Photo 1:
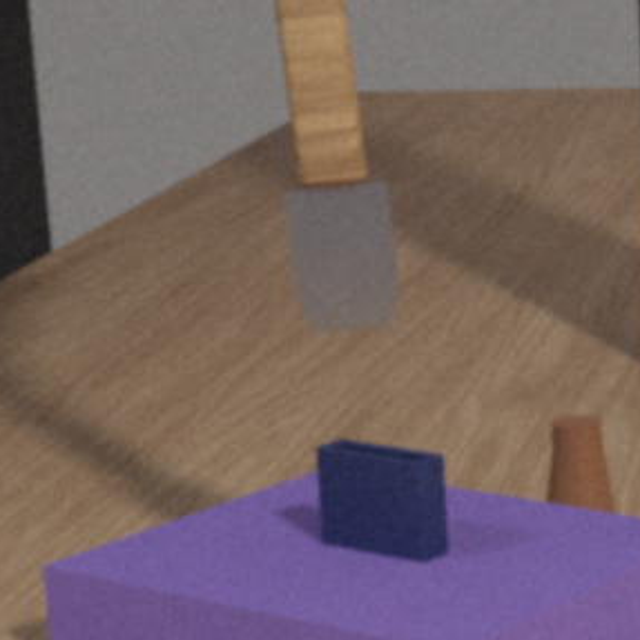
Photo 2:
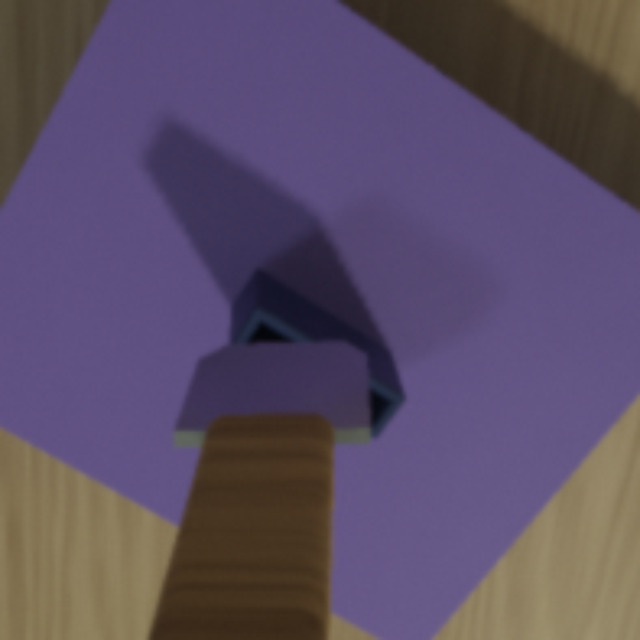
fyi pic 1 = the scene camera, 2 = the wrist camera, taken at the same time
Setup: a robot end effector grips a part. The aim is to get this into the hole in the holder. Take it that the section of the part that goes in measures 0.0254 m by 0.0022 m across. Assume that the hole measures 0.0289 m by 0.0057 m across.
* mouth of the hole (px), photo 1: (379,450)
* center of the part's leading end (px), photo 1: (353,328)
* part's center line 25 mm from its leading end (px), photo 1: (340,230)
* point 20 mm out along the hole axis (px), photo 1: (374,371)
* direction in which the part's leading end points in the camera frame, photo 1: [0.10, 0.95, 0.28]
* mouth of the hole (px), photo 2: (318,374)
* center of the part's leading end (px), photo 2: (285,346)
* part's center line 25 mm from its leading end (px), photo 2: (276,406)
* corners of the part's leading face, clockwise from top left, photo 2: (226,344), (344,341), (344,348), (226,351)
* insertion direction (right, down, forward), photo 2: [0.02, -0.45, 0.89]
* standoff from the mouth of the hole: 2.77 cm
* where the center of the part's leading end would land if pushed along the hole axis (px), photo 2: (281,295)
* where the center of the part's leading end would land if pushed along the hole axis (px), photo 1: (359,435)
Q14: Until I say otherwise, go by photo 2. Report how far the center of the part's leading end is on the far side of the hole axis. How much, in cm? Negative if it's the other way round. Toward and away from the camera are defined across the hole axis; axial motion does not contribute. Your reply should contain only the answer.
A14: -1.57
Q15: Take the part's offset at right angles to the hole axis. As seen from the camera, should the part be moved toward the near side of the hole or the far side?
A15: far
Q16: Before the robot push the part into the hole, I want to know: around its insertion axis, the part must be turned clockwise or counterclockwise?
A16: Clockwise
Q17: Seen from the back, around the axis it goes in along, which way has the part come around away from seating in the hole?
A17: Counterclockwise
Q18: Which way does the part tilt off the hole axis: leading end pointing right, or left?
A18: right
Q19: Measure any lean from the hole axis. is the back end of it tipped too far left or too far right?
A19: left
